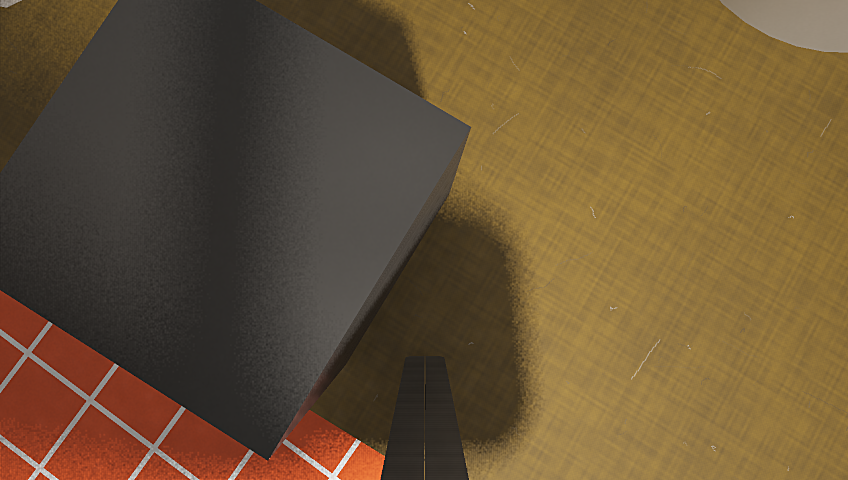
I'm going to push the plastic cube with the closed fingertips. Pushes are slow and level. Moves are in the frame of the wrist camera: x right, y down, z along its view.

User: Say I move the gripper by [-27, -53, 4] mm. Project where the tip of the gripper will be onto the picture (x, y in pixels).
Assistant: [335, 185]

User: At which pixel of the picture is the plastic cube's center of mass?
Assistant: [278, 214]

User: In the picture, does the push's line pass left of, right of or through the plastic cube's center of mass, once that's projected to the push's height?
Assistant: Right of it

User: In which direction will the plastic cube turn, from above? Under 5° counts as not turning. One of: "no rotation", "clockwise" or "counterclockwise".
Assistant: counterclockwise

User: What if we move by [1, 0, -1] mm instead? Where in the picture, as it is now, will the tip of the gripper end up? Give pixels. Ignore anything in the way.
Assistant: [427, 362]
